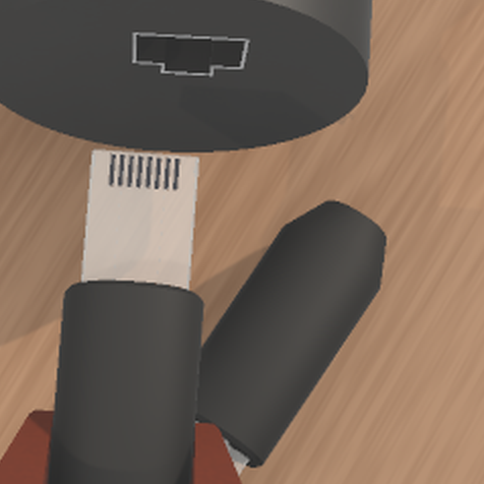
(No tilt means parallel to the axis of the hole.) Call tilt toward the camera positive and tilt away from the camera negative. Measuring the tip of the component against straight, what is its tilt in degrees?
+2.6°
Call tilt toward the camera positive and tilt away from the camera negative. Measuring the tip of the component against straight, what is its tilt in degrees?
+2.6°
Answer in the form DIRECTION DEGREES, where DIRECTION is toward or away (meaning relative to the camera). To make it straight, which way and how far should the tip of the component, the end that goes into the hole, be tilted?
away 2.6
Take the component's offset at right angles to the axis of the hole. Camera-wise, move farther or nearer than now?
Nearer
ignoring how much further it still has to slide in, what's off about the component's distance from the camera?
it's too far
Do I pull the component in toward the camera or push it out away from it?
Pull it in toward the camera, 0.9 mm.
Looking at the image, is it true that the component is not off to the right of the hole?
Yes
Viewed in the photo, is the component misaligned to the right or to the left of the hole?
Left
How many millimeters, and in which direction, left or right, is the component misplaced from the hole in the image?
4.0 mm, left
